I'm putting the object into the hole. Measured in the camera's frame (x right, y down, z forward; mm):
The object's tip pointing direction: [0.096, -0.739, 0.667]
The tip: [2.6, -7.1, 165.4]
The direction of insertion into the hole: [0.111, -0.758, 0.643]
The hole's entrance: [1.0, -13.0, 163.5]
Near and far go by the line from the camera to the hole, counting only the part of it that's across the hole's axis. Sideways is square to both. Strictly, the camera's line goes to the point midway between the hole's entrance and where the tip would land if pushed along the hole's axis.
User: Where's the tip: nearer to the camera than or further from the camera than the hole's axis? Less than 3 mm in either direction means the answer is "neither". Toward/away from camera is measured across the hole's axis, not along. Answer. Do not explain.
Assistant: further
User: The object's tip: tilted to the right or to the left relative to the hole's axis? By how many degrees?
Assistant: 0.7° left
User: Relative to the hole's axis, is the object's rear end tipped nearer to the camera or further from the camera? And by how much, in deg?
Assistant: 1.8° nearer
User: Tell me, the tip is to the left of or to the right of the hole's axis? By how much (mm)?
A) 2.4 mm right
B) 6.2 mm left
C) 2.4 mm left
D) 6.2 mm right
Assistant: A
